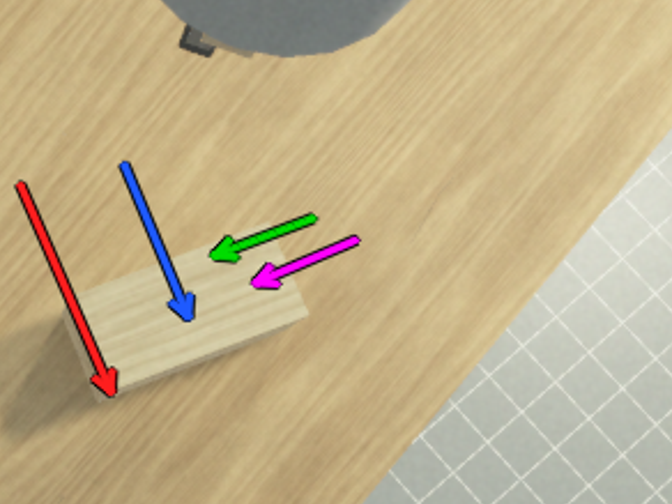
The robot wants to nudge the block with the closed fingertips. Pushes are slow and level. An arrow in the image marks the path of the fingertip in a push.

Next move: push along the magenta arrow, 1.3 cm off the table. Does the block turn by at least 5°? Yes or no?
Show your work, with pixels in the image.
The push goes from (355, 240) to (256, 282).
In the image, it goes mostly left.
The center of mass is at (180, 314).
The push's line passes through the center of mass.
Pushing left, through the center of mass, slides it with almost no turn.
Answer: No
